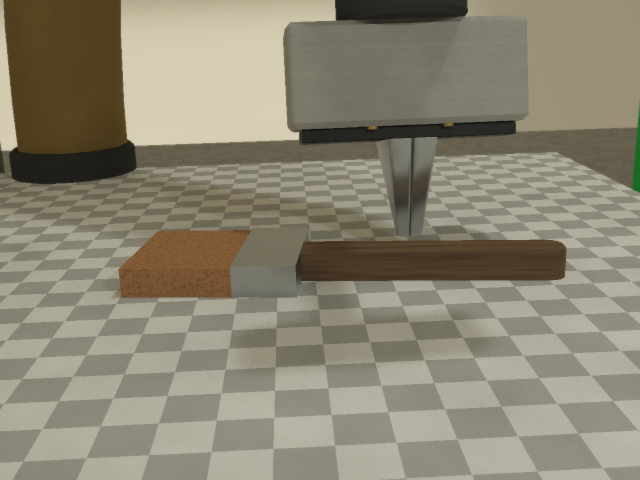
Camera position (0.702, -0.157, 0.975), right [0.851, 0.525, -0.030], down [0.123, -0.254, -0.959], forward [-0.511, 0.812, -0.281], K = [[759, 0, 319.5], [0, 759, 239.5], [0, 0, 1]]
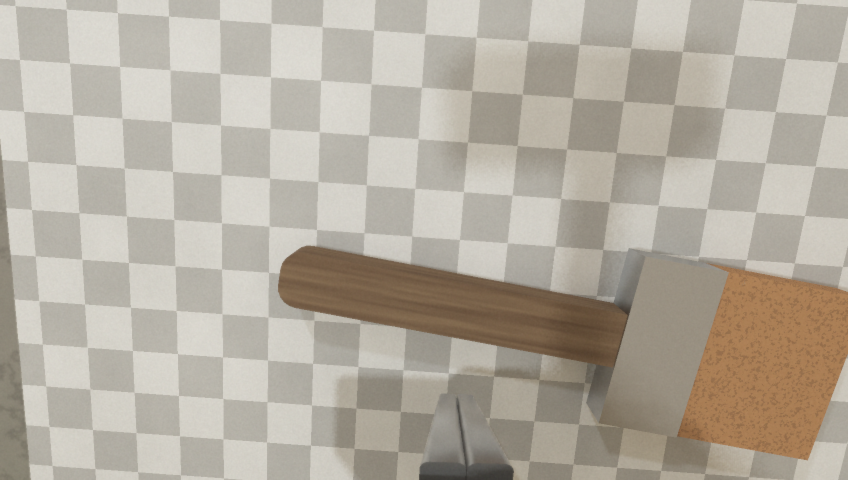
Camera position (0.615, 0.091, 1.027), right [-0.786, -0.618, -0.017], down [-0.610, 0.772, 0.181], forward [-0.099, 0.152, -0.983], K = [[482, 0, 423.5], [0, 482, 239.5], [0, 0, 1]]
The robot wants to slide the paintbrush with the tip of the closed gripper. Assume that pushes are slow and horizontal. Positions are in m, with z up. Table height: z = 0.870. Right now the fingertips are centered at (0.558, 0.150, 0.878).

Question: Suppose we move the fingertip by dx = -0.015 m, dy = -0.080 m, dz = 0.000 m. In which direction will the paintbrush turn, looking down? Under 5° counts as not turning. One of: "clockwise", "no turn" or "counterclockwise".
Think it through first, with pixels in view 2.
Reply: The push goes from (456, 398) to (654, 241).
In view 2, it goes mostly right.
The center of mass is at (621, 336).
The push's line passes above the center of mass.
Pushing right, above the center of mass, turns it clockwise.
Answer: clockwise
